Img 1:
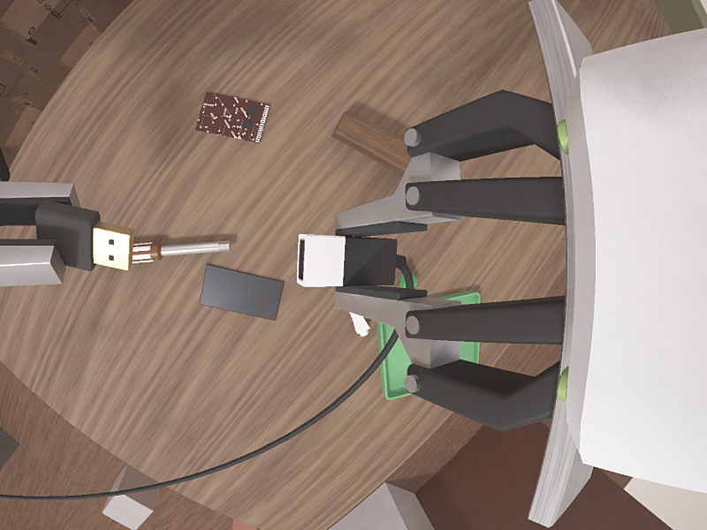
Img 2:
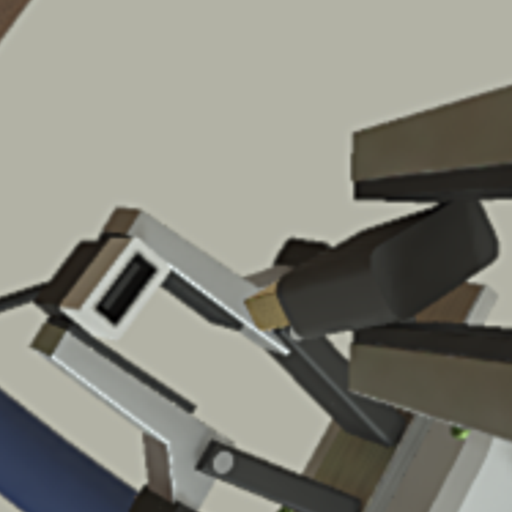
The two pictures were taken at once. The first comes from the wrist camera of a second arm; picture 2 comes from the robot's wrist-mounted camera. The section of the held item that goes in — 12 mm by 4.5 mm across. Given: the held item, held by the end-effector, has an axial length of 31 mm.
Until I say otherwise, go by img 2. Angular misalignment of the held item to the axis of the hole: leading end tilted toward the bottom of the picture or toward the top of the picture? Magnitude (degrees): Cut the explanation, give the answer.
10 degrees down
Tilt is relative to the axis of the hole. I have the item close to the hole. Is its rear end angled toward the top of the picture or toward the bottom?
Top
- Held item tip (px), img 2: (285, 296)
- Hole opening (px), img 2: (126, 288)
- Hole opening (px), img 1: (301, 259)
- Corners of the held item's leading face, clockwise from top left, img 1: (134, 228), (132, 263), (128, 271), (130, 235)
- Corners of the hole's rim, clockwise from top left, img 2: (137, 250), (158, 269), (115, 327), (93, 308)
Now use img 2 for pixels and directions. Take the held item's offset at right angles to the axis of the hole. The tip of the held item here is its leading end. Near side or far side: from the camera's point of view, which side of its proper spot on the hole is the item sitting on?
Far side
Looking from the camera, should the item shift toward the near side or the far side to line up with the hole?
Near side
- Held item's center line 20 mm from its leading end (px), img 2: (375, 271)
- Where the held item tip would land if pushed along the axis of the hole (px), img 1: (303, 253)
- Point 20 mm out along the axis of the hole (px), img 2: (168, 292)
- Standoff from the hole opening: 53 mm
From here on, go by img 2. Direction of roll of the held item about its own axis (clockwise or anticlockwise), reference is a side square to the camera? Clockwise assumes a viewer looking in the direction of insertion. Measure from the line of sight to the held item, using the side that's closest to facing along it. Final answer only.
Anticlockwise
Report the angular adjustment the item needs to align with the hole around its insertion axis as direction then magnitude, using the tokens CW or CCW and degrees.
CCW 26
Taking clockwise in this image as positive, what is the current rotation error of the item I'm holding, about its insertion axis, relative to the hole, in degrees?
+26°
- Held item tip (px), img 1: (131, 250)
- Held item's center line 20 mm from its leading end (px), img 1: (72, 237)
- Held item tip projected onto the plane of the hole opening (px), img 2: (142, 286)
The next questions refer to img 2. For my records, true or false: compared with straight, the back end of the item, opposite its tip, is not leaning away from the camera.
False
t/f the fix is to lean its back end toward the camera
true
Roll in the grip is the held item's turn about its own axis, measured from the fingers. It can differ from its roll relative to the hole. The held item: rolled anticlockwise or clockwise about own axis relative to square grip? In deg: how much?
25 degrees anticlockwise
